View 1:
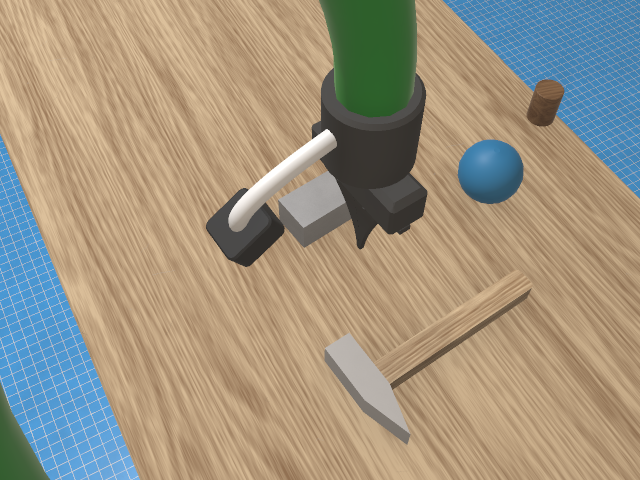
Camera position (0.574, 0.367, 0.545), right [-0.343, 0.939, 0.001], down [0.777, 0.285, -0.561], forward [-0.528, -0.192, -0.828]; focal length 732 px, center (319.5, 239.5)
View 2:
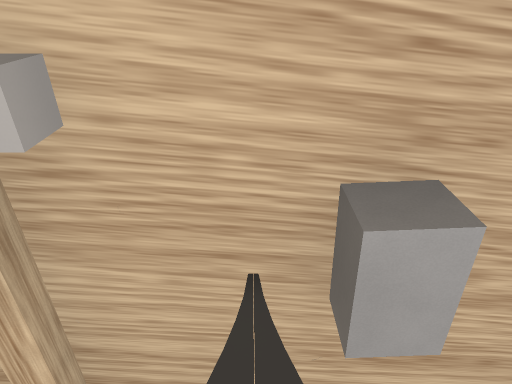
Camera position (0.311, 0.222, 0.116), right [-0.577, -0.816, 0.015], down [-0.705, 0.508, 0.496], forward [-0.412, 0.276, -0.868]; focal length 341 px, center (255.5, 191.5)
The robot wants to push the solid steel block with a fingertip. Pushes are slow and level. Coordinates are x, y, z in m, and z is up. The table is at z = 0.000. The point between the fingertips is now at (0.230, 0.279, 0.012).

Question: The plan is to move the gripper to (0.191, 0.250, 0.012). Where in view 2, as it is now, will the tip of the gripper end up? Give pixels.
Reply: (360, 300)

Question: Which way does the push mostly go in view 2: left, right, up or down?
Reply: right

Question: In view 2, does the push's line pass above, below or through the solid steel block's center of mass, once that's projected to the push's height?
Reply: Below it

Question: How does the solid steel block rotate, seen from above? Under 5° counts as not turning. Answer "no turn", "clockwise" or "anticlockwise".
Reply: anticlockwise
